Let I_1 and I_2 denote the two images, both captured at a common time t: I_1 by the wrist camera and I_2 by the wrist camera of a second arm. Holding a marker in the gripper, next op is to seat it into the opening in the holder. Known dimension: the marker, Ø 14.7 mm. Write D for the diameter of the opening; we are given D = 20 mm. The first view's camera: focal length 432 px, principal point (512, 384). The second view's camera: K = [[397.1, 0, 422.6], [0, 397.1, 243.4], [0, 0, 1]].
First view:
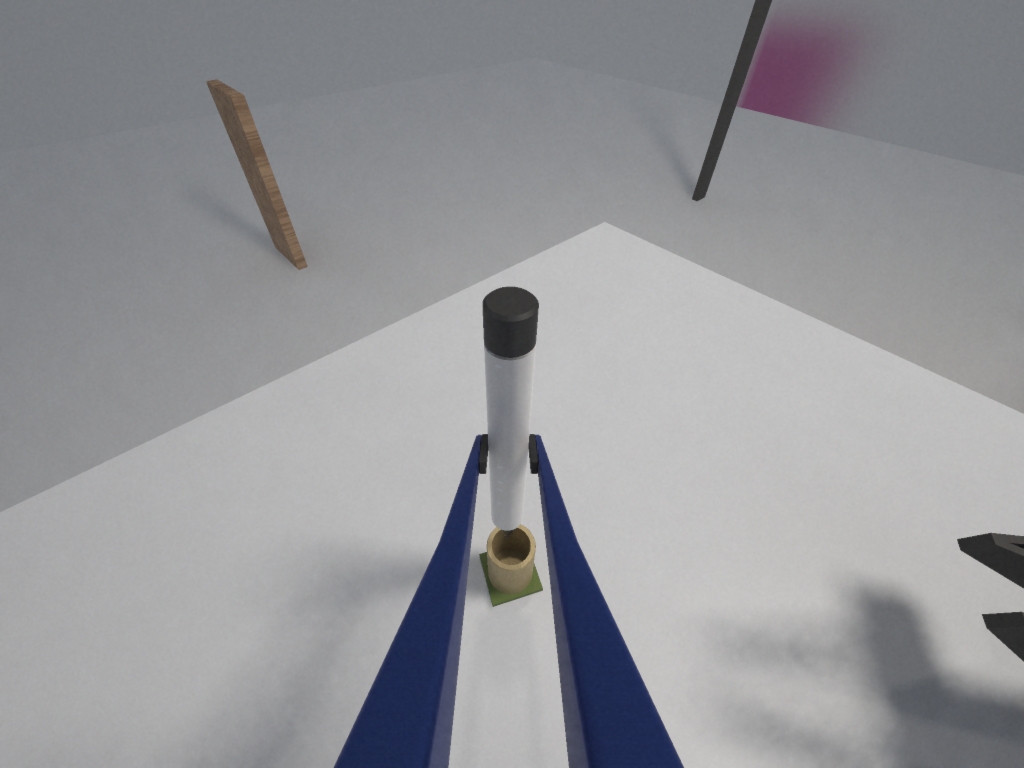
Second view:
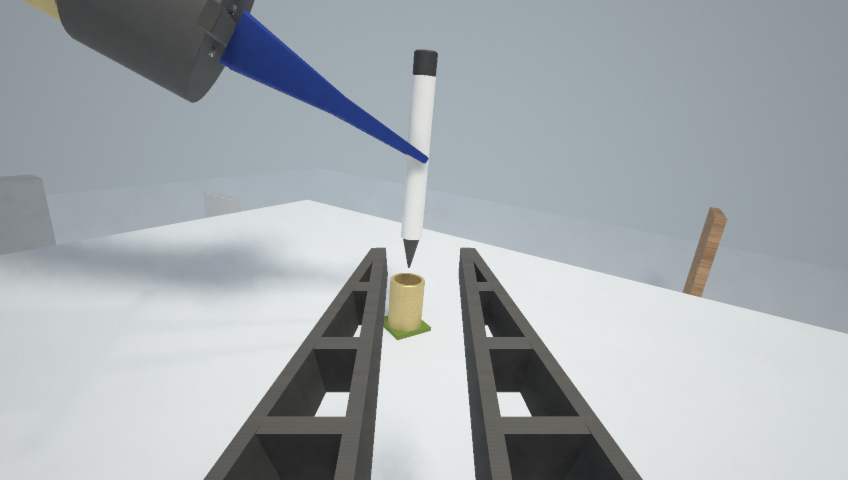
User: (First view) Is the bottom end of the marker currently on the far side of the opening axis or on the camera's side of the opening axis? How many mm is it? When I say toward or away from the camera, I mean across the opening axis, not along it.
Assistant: Far side, 0.7 mm
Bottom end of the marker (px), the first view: (506, 537)
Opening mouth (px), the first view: (511, 545)
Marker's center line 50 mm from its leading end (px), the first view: (507, 485)
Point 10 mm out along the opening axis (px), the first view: (511, 536)
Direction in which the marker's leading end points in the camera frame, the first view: [-0.02, 0.69, 0.73]
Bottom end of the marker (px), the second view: (408, 267)
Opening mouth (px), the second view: (407, 279)
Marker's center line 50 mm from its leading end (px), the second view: (414, 200)
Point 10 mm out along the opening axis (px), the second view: (408, 266)
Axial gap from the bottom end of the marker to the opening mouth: 8.2 mm
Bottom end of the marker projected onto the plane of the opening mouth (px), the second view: (408, 278)
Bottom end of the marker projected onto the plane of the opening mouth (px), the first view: (506, 543)
